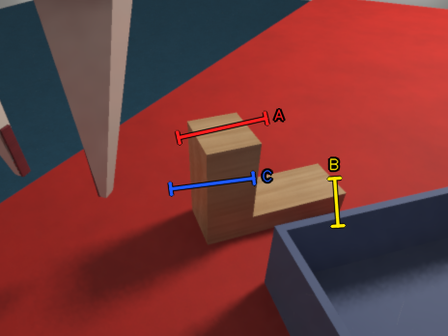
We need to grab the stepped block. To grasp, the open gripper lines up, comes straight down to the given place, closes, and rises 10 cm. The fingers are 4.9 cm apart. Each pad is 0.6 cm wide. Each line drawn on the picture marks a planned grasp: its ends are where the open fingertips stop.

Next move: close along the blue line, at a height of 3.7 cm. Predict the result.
It's held firmly, and lifts cleanly.
